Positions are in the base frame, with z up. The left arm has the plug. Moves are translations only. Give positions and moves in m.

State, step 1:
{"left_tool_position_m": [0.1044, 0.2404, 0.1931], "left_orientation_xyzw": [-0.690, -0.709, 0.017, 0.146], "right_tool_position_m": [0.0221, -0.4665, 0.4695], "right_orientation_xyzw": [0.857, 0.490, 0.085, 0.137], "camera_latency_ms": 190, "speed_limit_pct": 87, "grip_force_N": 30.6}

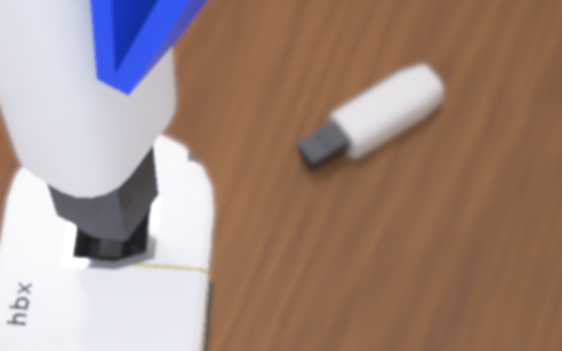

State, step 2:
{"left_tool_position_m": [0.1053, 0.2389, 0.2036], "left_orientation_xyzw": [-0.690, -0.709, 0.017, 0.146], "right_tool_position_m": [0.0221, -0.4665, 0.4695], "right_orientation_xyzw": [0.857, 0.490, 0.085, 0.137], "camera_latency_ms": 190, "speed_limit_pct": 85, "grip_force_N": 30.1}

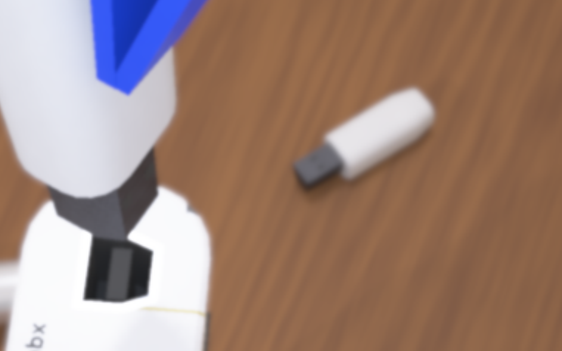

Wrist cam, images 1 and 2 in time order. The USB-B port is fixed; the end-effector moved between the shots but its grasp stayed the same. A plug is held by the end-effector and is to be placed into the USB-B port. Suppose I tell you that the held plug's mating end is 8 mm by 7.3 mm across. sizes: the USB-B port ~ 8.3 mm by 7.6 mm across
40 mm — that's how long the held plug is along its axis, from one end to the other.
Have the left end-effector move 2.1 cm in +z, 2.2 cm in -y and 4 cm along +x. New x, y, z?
[0.1453, 0.2169, 0.2246]
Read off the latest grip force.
30.1 N
